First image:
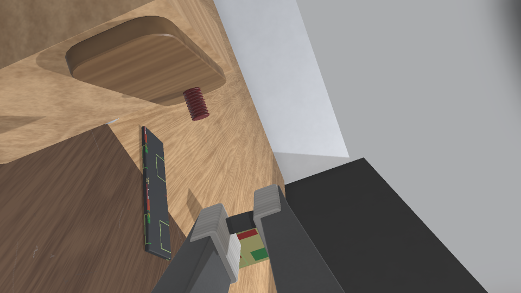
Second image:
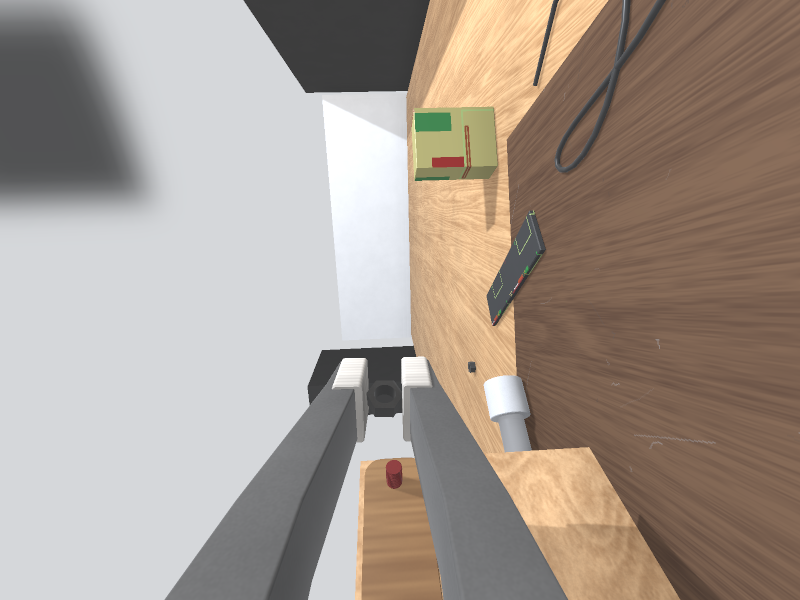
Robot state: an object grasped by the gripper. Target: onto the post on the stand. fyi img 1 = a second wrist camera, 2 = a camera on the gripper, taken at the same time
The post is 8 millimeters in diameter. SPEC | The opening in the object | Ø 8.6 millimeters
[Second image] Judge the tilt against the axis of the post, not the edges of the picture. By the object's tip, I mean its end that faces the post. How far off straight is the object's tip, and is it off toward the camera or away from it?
10°, away from the camera
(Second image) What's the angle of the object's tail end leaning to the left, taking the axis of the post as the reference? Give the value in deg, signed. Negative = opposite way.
-3
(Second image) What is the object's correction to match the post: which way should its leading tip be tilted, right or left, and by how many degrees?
Right, 3 degrees
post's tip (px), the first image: (201, 117)
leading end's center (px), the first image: (242, 213)
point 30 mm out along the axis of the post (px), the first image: (224, 185)
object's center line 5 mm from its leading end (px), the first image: (245, 225)
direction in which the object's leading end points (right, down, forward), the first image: [-0.26, -0.94, 0.21]
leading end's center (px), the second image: (384, 403)
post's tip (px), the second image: (393, 466)
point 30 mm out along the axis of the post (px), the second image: (392, 425)
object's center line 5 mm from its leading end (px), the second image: (384, 396)
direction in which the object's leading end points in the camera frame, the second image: [-0.05, 0.75, 0.66]
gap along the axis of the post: 43.4 mm
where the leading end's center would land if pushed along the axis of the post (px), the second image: (387, 466)
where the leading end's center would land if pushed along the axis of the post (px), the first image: (207, 115)
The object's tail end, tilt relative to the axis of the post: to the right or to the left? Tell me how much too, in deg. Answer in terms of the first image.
left, 5 degrees
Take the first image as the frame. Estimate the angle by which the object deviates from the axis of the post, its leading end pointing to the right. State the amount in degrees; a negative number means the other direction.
5
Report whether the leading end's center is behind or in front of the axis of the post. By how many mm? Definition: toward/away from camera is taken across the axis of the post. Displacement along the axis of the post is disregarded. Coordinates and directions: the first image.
in front, 0.6 mm
